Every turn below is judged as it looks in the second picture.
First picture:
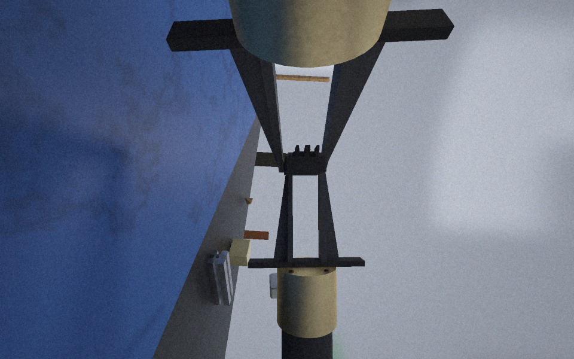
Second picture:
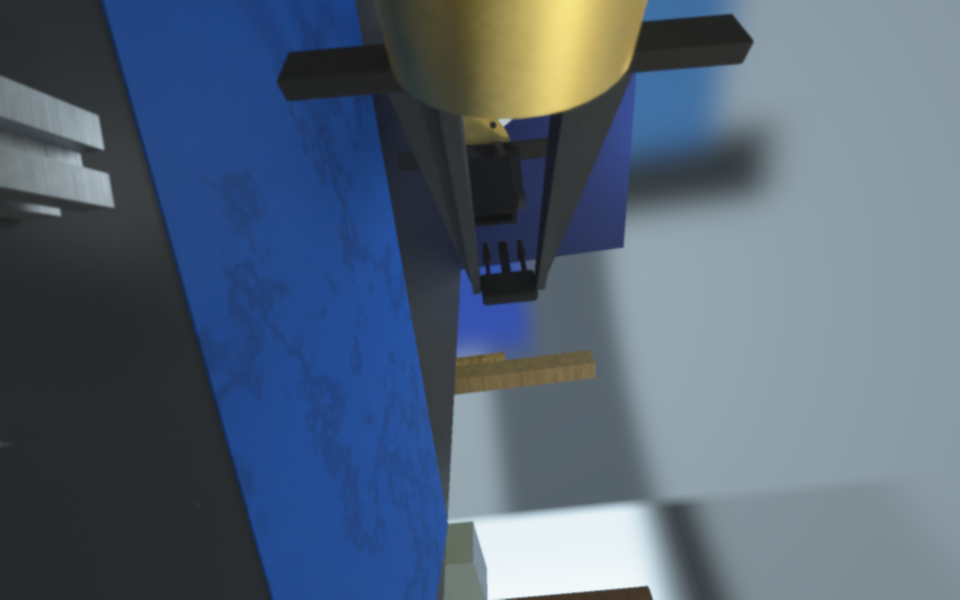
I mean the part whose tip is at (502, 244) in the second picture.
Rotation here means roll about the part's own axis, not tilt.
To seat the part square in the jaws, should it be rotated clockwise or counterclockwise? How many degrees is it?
0°
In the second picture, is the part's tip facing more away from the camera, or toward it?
Away
